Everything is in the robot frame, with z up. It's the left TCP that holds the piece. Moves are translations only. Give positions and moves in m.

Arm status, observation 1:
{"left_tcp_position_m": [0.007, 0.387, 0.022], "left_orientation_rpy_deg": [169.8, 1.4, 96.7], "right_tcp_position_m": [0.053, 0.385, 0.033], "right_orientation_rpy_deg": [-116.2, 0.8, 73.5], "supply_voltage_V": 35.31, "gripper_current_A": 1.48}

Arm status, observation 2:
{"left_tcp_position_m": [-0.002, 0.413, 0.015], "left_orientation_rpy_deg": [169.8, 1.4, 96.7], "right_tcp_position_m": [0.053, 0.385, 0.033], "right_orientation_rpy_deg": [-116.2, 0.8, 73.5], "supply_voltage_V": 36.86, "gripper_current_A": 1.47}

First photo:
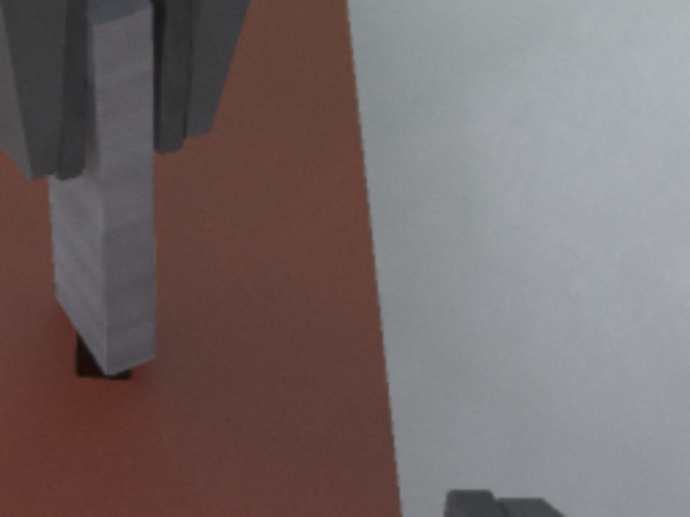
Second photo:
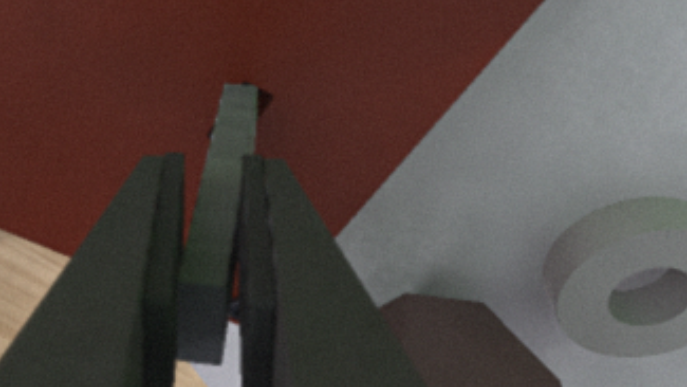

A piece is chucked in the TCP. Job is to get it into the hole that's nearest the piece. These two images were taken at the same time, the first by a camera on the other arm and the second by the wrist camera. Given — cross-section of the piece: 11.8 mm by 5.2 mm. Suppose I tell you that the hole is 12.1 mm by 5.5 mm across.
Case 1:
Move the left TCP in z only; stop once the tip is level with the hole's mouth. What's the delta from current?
[0.000, 0.000, -0.001]
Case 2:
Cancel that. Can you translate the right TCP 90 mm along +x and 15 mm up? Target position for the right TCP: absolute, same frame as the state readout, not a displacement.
[0.143, 0.385, 0.048]
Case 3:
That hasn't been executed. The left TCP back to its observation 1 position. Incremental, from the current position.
[0.009, -0.026, 0.007]
